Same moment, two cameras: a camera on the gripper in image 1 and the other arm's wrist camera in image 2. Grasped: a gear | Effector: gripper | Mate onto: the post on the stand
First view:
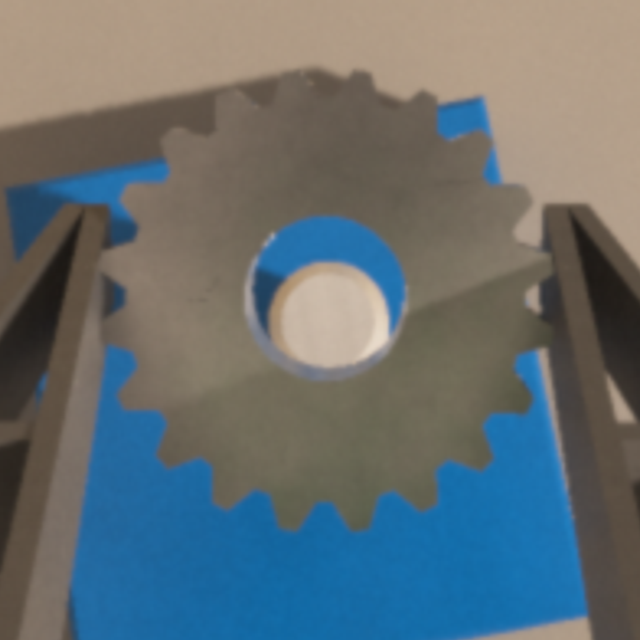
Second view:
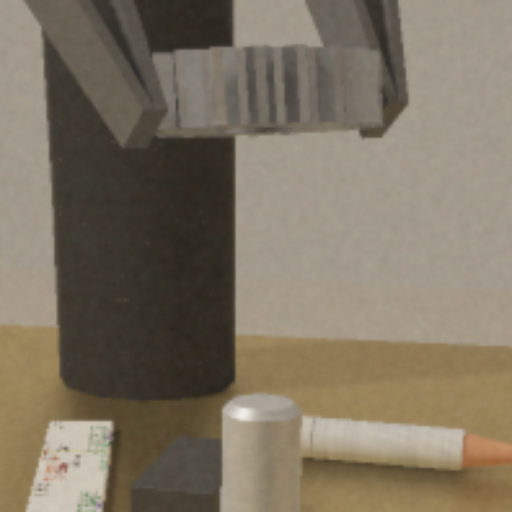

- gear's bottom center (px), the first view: (328, 289)
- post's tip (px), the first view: (328, 321)
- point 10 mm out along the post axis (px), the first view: (324, 313)
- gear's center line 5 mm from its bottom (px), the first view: (326, 294)
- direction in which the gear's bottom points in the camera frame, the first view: [0.02, 0.08, 1.00]
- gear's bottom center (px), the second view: (259, 130)
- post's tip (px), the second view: (262, 402)
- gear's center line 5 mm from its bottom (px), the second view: (257, 88)
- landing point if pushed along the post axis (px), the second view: (255, 403)
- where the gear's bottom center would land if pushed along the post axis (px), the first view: (340, 320)

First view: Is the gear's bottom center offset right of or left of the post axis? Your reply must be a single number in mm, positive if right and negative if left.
1.1

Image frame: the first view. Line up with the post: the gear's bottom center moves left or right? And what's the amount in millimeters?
left, 1.1 mm

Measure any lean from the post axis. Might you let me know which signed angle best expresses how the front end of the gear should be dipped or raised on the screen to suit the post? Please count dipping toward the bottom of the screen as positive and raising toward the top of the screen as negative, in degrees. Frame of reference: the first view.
+8.6°
